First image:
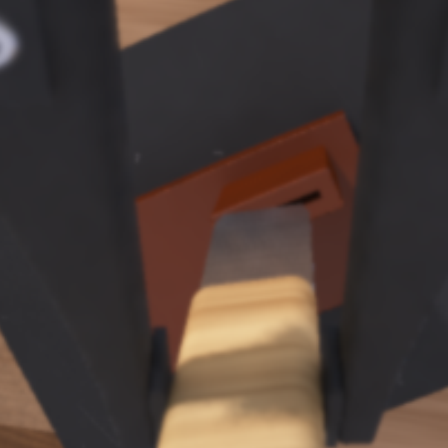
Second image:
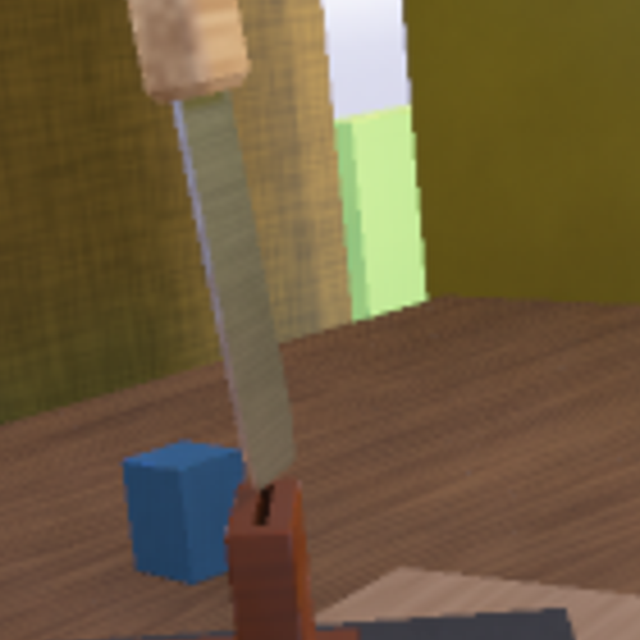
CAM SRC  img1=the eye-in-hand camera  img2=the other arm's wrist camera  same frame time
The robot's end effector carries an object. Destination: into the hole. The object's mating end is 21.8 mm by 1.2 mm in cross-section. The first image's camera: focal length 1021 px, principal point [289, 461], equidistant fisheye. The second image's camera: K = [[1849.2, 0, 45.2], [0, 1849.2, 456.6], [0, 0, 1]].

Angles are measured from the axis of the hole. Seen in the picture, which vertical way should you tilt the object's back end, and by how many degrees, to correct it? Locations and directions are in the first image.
Up, 5°
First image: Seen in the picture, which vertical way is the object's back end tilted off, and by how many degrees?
Down, 5°
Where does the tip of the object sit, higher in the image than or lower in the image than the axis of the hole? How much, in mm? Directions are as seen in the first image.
1 mm higher
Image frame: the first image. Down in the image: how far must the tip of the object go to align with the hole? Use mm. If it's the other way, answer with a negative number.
1
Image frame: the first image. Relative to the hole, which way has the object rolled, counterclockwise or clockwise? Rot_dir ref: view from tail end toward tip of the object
Clockwise
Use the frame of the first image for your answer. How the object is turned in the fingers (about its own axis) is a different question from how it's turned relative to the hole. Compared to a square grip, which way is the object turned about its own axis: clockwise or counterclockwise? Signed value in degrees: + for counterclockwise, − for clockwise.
8
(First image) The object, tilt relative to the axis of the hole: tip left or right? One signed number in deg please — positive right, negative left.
0
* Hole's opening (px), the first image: [276, 211]
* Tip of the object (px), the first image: [263, 210]
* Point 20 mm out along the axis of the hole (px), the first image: [274, 229]
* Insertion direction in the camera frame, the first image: [0.01, -0.43, 0.90]
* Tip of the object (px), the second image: [276, 475]
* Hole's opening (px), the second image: [263, 505]
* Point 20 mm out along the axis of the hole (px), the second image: [250, 382]
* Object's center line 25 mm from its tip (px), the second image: [246, 323]
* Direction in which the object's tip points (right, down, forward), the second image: [0.21, 0.96, 0.19]
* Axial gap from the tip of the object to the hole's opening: 4 mm
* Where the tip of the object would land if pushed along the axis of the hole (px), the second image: [278, 499]
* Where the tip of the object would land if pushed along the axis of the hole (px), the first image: [263, 206]
